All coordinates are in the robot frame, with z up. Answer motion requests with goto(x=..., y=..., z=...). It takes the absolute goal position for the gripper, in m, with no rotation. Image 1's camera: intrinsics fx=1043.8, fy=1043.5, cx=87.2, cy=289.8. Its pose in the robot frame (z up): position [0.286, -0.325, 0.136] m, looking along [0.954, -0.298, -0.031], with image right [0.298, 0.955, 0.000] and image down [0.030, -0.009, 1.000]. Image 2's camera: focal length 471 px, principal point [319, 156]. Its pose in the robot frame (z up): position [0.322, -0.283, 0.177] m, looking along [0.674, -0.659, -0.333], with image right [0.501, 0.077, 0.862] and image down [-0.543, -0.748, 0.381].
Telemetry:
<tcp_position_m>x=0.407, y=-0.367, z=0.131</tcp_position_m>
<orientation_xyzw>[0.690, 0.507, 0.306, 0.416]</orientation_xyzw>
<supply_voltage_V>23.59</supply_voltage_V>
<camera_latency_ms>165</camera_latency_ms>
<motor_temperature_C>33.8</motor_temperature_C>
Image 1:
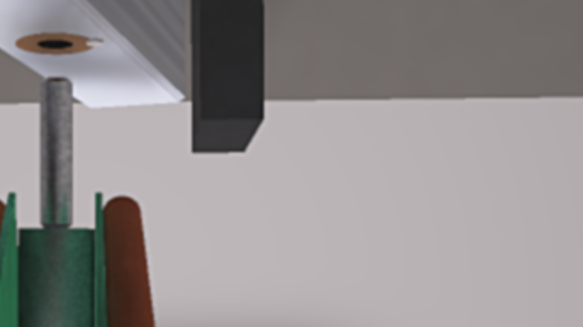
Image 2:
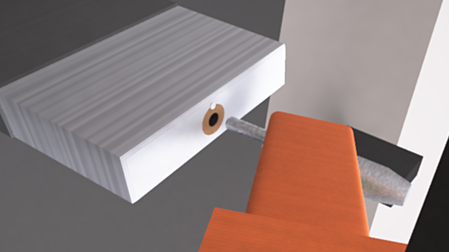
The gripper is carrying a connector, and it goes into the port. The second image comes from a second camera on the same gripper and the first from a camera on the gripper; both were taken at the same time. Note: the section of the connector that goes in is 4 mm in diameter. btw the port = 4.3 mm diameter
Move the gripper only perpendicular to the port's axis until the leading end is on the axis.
goto(x=0.405, y=-0.366, z=0.131)
